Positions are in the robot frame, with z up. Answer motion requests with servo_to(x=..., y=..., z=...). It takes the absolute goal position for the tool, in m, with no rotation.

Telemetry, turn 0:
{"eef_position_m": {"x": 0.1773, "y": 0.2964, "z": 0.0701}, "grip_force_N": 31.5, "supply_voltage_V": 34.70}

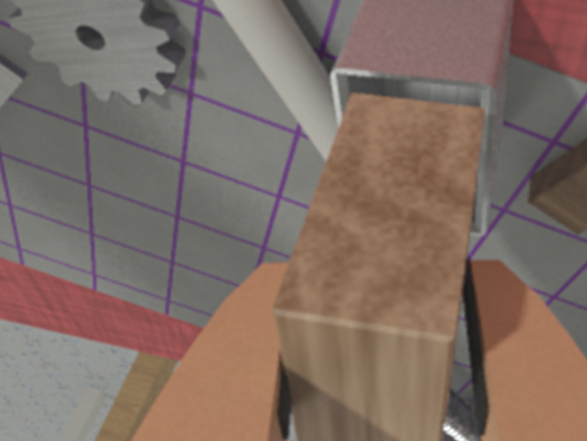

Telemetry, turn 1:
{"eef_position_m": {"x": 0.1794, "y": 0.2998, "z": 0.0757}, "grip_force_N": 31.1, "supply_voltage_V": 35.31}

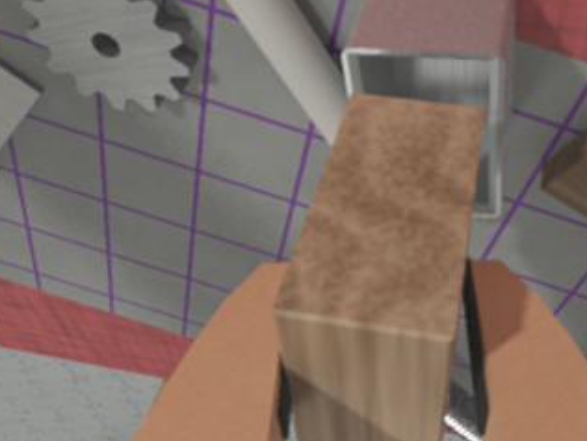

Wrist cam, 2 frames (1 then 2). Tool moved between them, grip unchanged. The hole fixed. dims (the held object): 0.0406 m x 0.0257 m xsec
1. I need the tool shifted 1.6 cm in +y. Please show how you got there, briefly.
Now at {"x": 0.1794, "y": 0.2998, "z": 0.0757}
Move by {"x": 0.0000, "y": 0.0160, "z": 0.0000}
x: 0.1794 + 0.0000 = 0.1794
y: 0.2998 + 0.0160 = 0.3158
z: 0.0757 + 0.0000 = 0.0757
Answer: servo_to(x=0.1794, y=0.3158, z=0.0757)
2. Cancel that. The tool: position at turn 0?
{"x": 0.1773, "y": 0.2964, "z": 0.0701}
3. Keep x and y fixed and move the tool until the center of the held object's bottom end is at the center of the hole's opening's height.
servo_to(x=0.1794, y=0.2998, z=0.0620)
